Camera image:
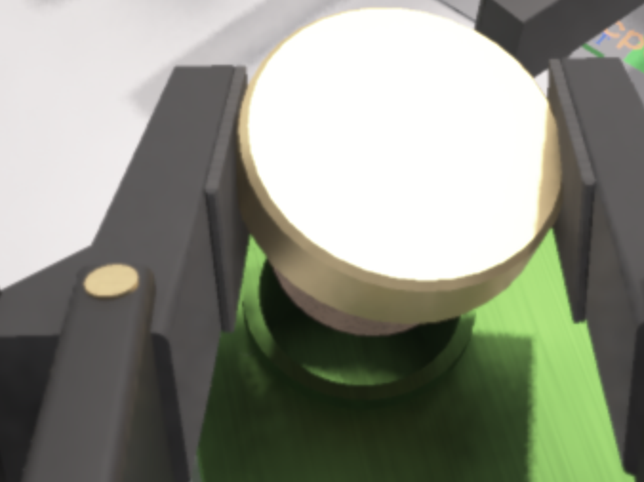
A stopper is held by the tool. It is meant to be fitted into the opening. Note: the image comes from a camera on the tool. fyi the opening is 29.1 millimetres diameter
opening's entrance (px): (361, 290)
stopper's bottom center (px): (365, 246)
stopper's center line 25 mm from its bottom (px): (404, 148)
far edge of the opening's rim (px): (375, 207)
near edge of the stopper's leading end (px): (351, 332)
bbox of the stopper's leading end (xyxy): [270, 165, 458, 334]
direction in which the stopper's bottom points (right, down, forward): [-0.23, 0.53, 0.82]
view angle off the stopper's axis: 30°
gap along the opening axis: 9.3 mm
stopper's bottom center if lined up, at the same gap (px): (367, 256)
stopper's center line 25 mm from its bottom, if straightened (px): (383, 135)
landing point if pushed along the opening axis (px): (360, 281)

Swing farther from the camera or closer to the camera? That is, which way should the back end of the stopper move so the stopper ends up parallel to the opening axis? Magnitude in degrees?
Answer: farther, 3°

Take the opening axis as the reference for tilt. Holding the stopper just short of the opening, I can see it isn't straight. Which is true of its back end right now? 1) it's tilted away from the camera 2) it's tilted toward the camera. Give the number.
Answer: 2

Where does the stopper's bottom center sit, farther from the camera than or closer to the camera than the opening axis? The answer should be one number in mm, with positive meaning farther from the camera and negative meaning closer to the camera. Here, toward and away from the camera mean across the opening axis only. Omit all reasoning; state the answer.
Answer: 1.5

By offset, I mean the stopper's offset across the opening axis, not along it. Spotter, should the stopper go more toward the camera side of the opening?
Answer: Yes
